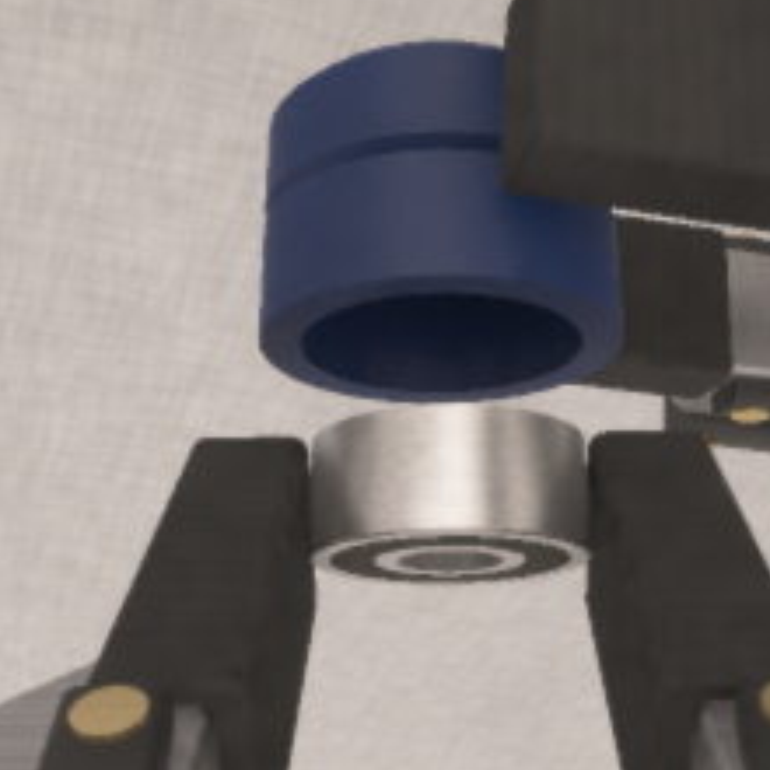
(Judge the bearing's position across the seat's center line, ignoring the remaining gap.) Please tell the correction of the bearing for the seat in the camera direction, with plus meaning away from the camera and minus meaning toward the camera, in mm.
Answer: -3.9 mm
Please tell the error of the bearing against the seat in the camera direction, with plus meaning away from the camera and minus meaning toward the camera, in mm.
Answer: +3.9 mm
